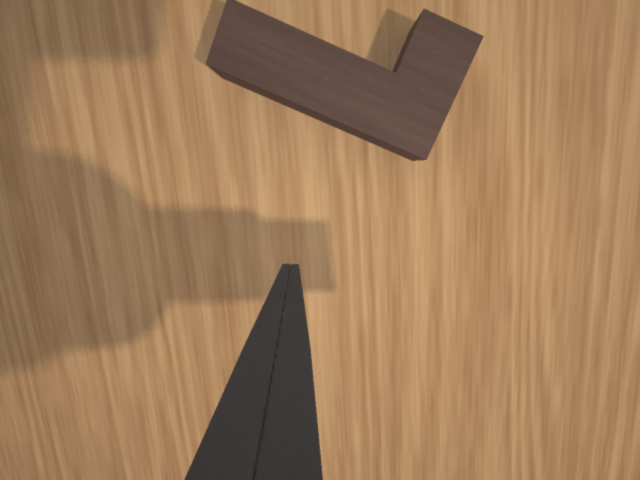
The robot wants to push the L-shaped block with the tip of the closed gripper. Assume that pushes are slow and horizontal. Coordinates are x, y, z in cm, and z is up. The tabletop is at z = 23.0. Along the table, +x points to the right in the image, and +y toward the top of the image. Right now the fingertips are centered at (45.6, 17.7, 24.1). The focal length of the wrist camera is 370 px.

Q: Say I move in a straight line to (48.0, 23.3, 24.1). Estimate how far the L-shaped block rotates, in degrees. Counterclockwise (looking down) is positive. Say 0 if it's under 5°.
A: 19

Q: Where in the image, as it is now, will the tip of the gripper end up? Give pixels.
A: (364, 91)

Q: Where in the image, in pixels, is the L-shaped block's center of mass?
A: (350, 83)
